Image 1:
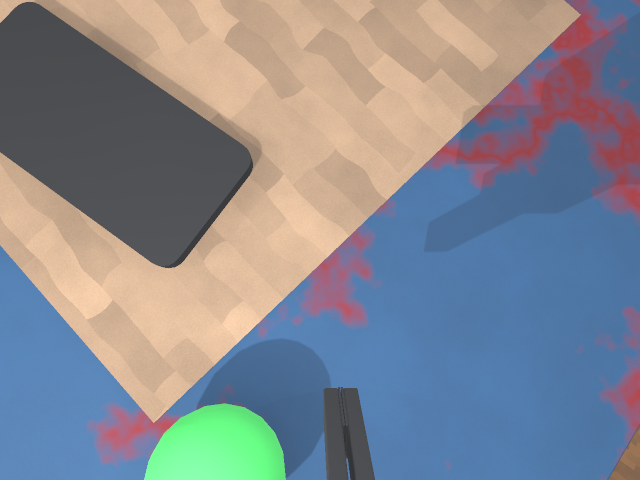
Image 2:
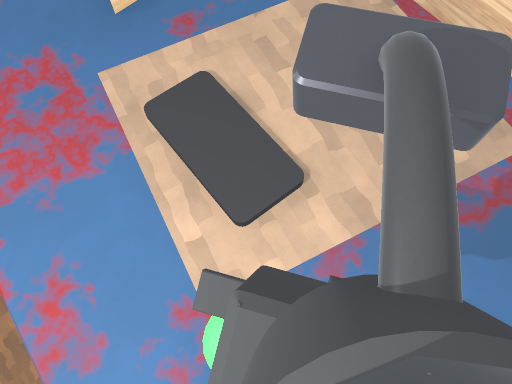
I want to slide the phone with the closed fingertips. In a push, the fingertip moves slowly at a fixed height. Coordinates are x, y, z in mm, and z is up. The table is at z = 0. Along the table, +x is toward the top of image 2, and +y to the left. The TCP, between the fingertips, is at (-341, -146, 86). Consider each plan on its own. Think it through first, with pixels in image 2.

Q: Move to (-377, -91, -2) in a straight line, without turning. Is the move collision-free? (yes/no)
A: Path of the gripper's tip: (336, 285) to (250, 361)
Height above the table: 86 mm to -2 mm
After 54 mm, a finger hits the ball at (280, 332).
Answer: no

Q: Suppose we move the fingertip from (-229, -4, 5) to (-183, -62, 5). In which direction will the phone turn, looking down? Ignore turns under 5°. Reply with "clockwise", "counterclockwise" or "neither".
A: Center of mass: (220, 142)
Path: (154, 185) to (220, 141)
Looking along the push, its line passes 1 mm left of the center of mass.
That leaves almost no lever to turn it.
Answer: neither
